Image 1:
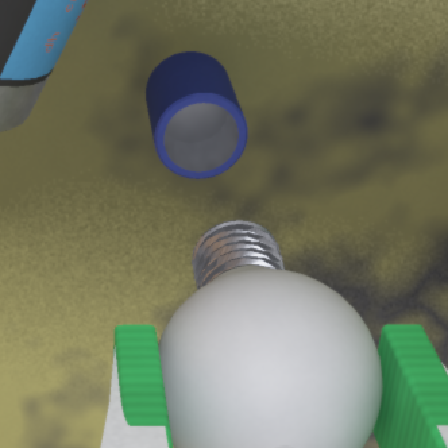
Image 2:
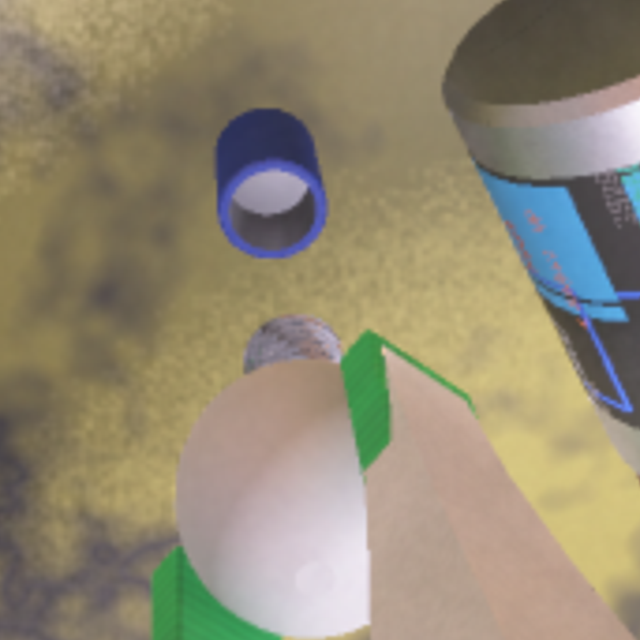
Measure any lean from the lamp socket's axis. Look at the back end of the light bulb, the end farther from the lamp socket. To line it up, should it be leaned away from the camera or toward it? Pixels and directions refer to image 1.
Toward it
